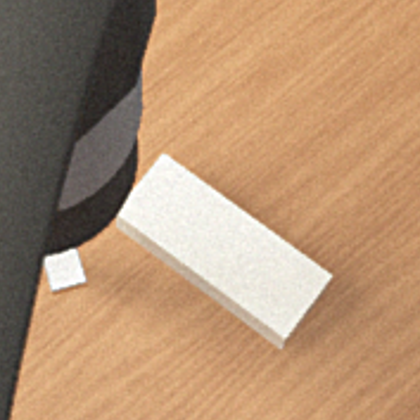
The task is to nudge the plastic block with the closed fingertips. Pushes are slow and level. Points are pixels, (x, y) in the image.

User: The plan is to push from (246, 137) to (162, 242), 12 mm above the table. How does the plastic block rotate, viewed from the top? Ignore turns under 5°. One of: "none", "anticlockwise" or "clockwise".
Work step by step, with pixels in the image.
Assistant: In the image, it goes mostly down.
The center of mass is at (222, 250).
The push's line passes left of the center of mass.
Pushing down, left of the center of mass, turns it counterclockwise.
Answer: anticlockwise
